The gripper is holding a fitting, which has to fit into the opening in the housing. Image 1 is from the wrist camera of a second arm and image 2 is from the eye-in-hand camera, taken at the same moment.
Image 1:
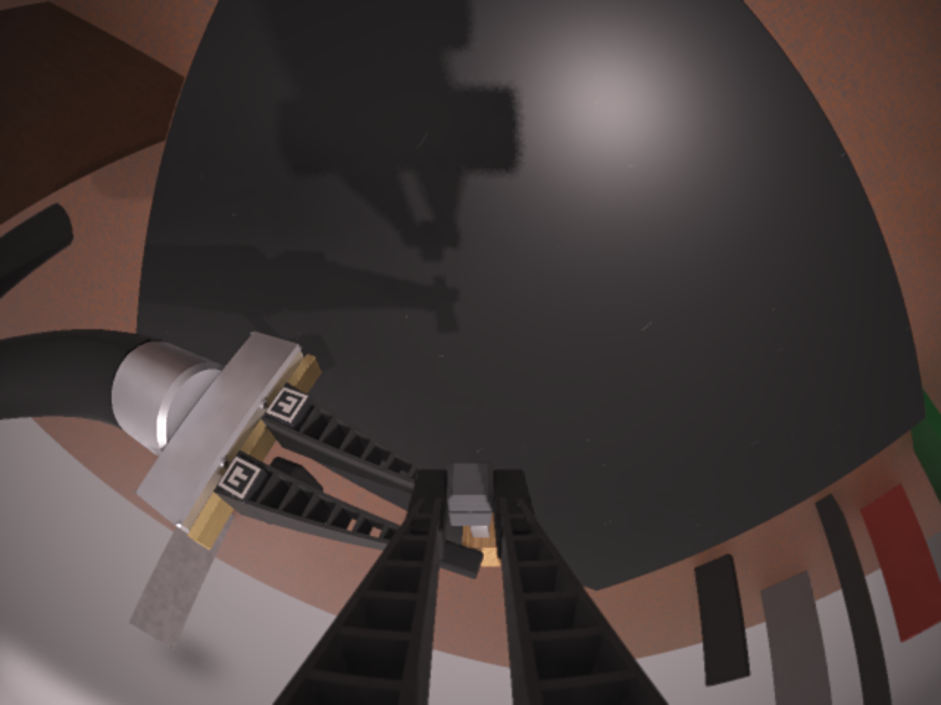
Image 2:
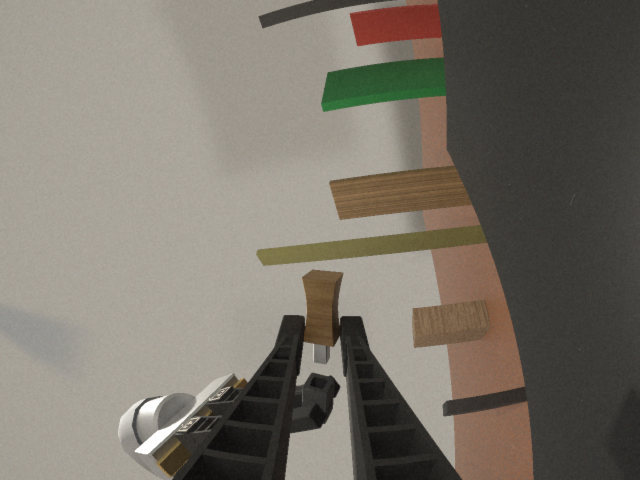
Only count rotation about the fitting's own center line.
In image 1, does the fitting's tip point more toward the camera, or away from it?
Toward
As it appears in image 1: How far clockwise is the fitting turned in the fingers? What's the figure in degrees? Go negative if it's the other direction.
-17
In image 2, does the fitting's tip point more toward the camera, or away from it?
Away
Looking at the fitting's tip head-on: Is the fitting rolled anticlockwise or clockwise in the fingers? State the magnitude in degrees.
Anticlockwise, 17°
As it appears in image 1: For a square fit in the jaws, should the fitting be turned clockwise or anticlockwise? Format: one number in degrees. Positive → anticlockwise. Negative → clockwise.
-17
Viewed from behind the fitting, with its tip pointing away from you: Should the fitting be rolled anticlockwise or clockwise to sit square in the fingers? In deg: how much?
Anticlockwise, 17°
